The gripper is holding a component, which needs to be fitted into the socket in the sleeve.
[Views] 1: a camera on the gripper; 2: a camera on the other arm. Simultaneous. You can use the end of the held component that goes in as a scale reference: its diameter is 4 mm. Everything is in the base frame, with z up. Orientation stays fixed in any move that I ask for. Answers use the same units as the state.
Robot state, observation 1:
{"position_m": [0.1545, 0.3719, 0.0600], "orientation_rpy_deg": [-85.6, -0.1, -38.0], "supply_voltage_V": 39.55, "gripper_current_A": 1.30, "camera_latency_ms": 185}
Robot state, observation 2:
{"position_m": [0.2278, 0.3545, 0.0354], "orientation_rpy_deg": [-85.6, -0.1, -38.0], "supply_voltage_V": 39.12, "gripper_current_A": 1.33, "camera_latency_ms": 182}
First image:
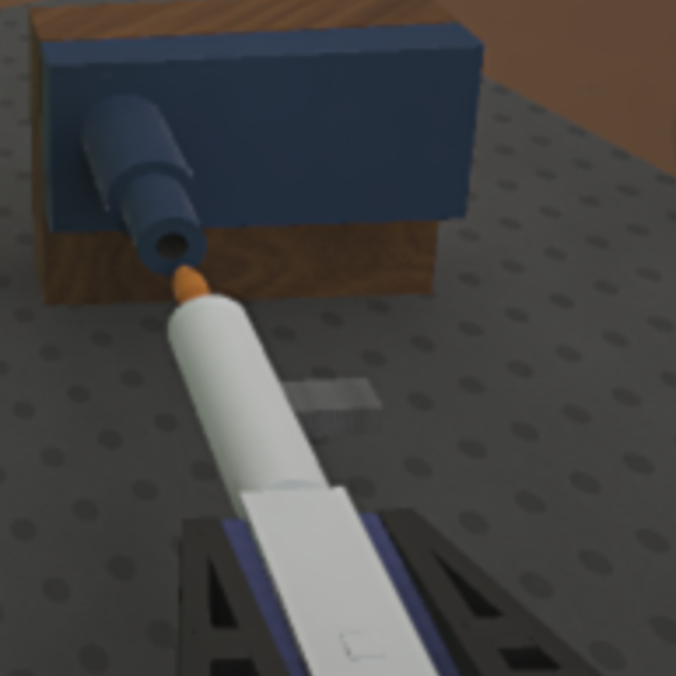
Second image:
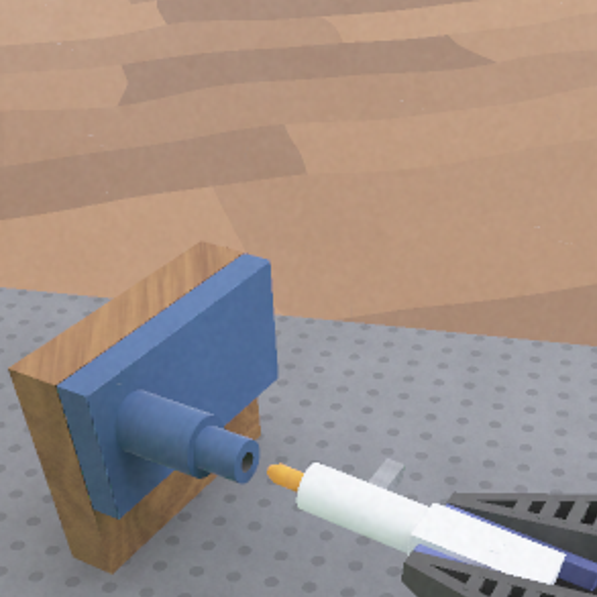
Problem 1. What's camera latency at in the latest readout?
182 ms
